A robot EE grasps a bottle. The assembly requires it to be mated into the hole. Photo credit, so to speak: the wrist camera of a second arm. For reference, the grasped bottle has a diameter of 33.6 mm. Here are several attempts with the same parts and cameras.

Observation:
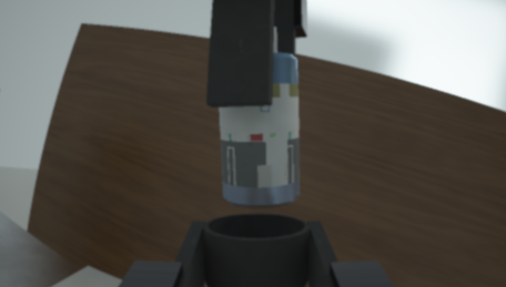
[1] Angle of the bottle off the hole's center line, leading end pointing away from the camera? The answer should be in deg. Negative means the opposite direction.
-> +6
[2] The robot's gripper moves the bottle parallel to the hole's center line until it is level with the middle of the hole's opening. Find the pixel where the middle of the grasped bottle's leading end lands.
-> (261, 218)
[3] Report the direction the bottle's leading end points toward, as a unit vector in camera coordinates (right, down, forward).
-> [0.03, 0.98, 0.20]

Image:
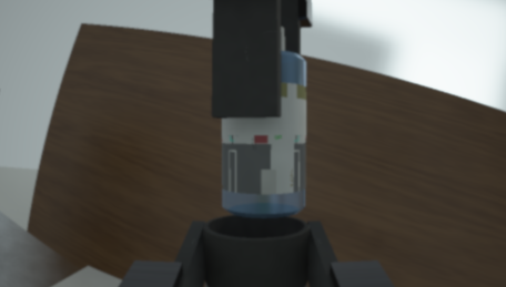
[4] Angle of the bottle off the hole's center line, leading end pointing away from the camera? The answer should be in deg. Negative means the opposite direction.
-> 0
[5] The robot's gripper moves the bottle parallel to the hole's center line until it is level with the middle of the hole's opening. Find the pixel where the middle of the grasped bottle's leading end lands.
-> (263, 225)
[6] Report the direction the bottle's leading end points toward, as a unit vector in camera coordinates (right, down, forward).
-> [0.00, 0.99, 0.10]

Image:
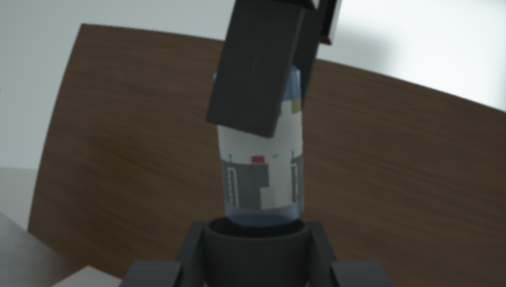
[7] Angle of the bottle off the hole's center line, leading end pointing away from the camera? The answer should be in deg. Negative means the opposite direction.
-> +11
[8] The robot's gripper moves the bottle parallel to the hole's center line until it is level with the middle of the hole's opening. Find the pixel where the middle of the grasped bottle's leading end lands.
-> (264, 220)
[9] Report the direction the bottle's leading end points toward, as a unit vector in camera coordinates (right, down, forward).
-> [0.06, 0.95, 0.29]

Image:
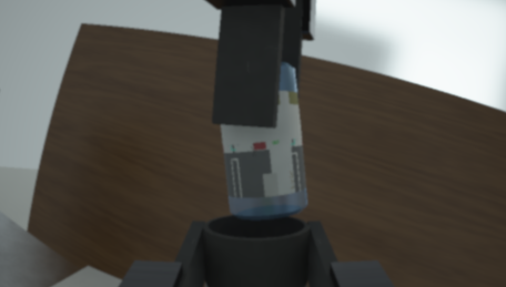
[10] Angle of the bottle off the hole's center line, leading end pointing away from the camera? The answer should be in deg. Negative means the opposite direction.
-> -1
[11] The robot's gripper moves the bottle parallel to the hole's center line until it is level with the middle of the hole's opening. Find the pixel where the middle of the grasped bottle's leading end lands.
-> (269, 220)
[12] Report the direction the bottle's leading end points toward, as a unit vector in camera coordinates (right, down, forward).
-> [0.10, 0.99, 0.08]

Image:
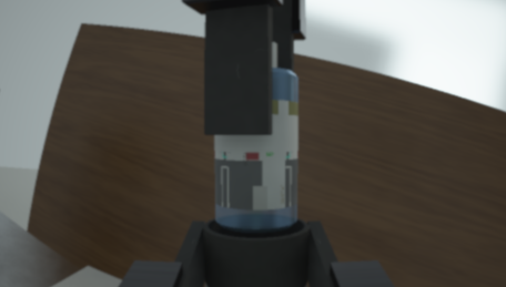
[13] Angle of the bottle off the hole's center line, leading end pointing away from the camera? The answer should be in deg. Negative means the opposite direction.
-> 0
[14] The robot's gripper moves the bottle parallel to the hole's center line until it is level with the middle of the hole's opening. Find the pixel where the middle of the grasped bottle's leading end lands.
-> (256, 224)
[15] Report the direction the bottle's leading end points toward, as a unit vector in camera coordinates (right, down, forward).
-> [0.00, 0.99, 0.10]

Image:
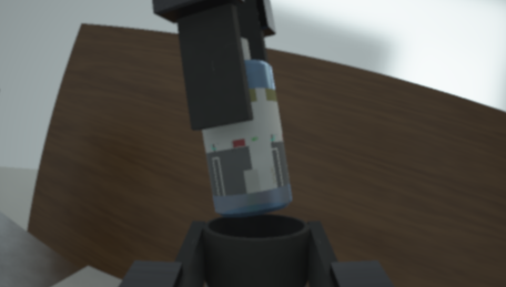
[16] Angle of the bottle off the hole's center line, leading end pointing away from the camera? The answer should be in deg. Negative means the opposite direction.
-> -3
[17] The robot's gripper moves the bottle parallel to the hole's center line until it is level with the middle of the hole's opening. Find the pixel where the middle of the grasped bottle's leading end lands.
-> (254, 220)
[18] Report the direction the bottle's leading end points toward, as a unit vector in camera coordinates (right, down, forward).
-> [0.16, 0.99, 0.05]

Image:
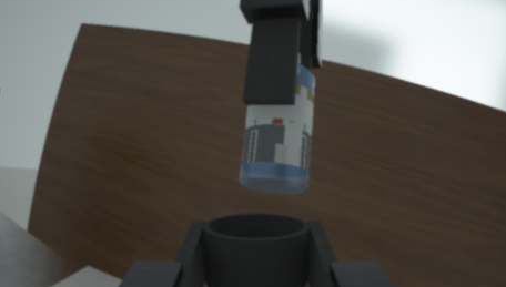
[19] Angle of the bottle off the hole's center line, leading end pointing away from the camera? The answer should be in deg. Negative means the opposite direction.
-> -18
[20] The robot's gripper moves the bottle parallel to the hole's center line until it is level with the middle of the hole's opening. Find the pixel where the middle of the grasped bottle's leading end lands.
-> (272, 210)
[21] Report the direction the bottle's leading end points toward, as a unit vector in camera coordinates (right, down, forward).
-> [-0.10, 0.97, -0.20]
